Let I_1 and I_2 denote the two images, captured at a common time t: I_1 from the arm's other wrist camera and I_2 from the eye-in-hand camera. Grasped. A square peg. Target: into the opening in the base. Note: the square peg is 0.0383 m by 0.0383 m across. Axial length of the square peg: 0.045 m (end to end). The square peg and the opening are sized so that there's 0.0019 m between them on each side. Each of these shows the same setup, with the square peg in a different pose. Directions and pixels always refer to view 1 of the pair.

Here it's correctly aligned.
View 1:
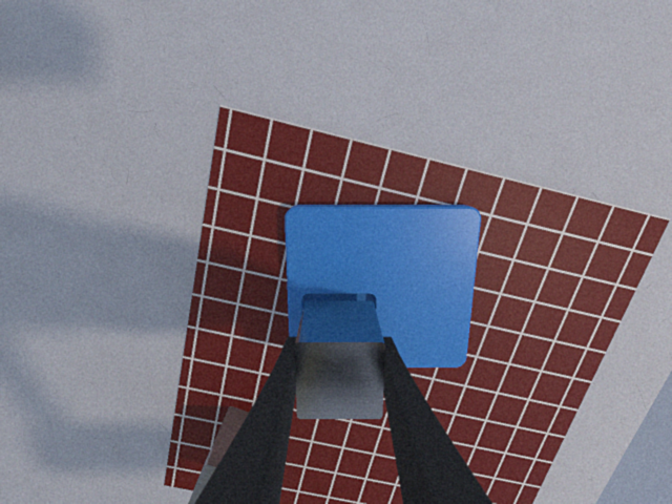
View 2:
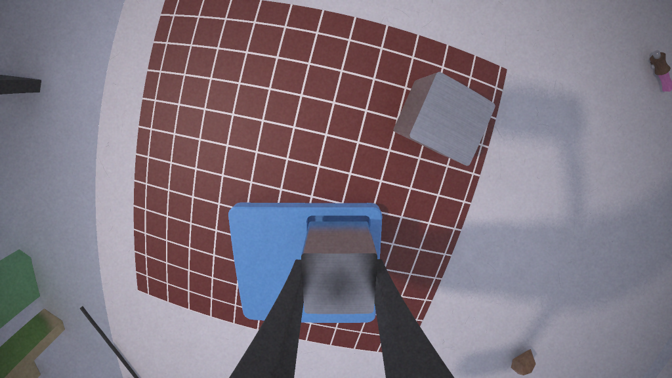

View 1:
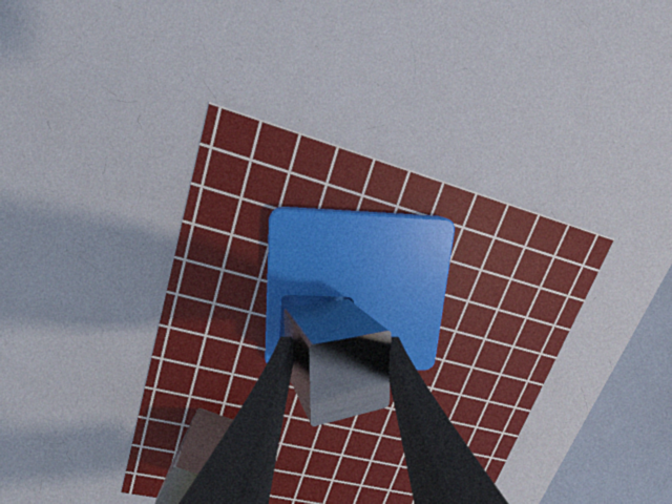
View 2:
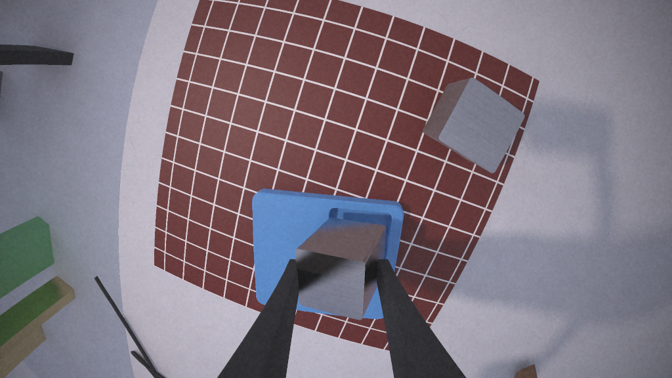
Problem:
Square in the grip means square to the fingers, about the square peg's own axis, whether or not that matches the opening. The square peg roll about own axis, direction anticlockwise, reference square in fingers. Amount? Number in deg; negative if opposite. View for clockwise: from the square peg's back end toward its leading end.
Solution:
0.2
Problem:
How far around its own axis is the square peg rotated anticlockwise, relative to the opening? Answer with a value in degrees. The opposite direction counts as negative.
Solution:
3.7
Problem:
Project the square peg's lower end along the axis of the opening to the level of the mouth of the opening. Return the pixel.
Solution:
x=317, y=327
